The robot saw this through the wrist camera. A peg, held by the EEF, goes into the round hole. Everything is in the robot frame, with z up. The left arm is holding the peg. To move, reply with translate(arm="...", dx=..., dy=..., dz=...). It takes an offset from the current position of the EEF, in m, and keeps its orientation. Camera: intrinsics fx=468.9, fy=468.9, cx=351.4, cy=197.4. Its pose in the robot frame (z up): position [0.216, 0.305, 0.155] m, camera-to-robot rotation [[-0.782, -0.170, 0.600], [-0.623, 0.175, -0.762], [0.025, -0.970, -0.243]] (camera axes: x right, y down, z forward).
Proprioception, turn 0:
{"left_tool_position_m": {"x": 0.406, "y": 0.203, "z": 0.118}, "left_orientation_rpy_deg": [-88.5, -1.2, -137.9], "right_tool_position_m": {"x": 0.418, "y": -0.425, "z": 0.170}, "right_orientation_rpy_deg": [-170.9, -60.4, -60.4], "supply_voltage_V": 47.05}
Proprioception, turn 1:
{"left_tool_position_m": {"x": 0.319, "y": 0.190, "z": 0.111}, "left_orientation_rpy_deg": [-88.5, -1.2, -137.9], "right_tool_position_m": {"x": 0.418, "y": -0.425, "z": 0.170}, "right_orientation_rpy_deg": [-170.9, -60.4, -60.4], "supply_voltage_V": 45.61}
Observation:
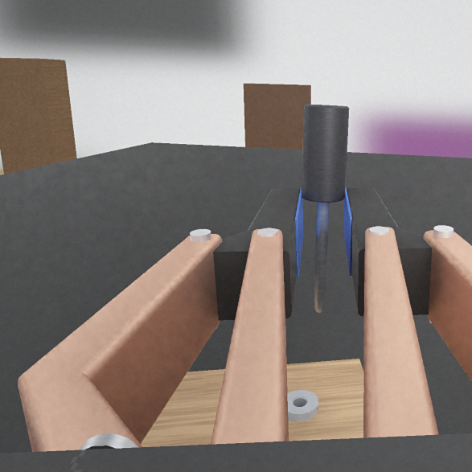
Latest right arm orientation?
[-170.9, -60.4, -60.4]

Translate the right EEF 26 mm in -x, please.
translate(arm="right", dx=-0.026, dy=0.000, dz=0.000)

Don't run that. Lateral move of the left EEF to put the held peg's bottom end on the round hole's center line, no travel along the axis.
translate(arm="left", dx=0.005, dy=0.005, dz=0.000)
